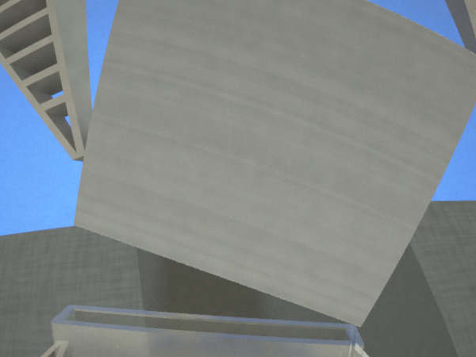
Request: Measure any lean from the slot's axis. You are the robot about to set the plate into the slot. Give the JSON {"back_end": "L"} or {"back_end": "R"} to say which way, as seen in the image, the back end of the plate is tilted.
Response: {"back_end": "R"}
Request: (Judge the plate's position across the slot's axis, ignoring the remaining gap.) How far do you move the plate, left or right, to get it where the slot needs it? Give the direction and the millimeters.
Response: 3.1 mm left
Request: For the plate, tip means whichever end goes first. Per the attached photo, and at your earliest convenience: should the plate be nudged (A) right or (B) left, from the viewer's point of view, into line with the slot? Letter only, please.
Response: B
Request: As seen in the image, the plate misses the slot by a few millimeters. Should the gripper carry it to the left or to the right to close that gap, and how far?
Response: To the left, 3.1 mm
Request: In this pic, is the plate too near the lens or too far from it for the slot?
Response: Too near
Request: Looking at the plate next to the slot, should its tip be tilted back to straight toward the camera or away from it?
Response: Its tip should be tilted back toward the camera.
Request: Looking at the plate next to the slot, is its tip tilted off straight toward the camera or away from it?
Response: Its tip is tilted off away from the camera.
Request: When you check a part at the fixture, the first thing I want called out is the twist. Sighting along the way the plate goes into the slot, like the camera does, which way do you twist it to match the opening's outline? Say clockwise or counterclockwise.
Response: counterclockwise
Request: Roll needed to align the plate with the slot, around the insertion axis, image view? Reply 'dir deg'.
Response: ccw 2
